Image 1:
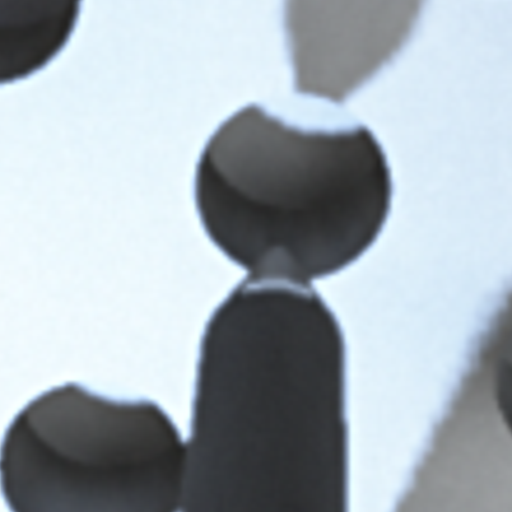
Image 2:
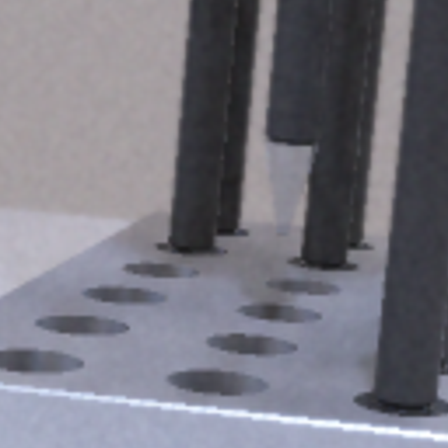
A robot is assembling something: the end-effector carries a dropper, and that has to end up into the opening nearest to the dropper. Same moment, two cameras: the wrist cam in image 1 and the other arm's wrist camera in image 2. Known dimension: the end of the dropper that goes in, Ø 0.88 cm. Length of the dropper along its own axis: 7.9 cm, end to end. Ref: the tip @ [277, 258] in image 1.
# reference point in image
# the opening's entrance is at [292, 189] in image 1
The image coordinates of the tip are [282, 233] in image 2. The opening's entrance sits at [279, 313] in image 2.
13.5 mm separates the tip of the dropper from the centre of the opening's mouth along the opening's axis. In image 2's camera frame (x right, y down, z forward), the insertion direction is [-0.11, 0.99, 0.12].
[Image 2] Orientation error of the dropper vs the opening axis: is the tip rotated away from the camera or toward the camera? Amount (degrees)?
0°
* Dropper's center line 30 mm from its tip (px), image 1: [267, 452]
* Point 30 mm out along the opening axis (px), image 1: [287, 355]
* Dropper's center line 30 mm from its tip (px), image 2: [299, 54]
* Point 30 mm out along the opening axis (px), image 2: [296, 135]
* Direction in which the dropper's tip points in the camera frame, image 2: [-0.11, 0.99, 0.12]
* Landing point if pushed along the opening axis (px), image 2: [275, 313]
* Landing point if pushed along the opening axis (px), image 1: [280, 190]
